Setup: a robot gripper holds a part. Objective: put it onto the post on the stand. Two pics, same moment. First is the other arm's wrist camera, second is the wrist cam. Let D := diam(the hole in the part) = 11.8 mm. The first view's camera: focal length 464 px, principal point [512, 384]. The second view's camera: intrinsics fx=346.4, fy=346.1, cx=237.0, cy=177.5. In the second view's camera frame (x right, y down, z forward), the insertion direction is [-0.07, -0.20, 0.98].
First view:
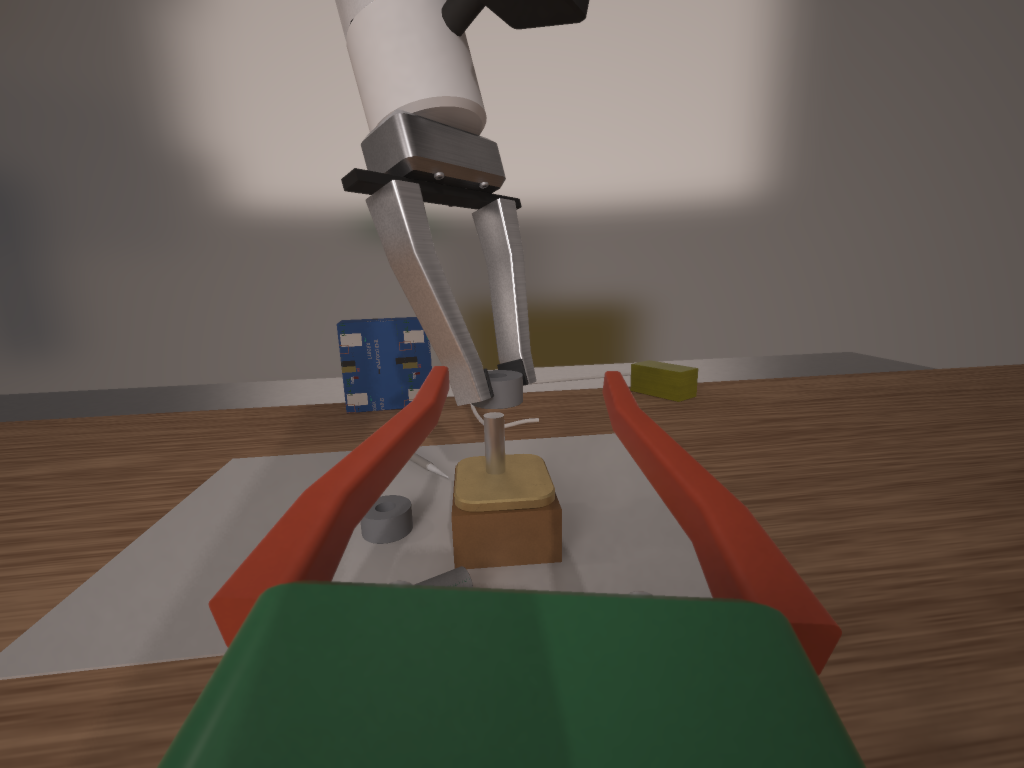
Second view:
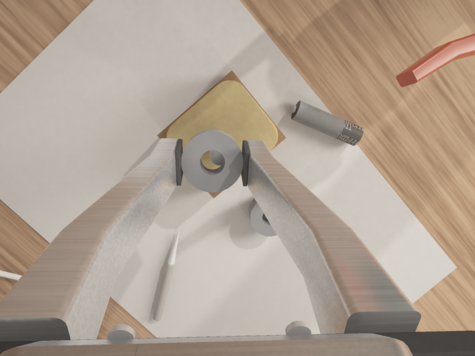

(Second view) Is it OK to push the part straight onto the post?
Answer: Not yet. Move the part 4 mm right and 1 mm up in the image. Then slide it straight on.
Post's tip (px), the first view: [493, 415]
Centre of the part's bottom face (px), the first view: [496, 401]
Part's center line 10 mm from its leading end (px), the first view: [496, 384]
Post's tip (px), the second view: [219, 155]
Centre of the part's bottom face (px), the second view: [212, 158]
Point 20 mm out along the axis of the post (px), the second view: [220, 160]
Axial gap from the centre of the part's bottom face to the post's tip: 7 mm
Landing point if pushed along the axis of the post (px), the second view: [212, 156]
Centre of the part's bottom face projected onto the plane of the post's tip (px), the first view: [497, 413]
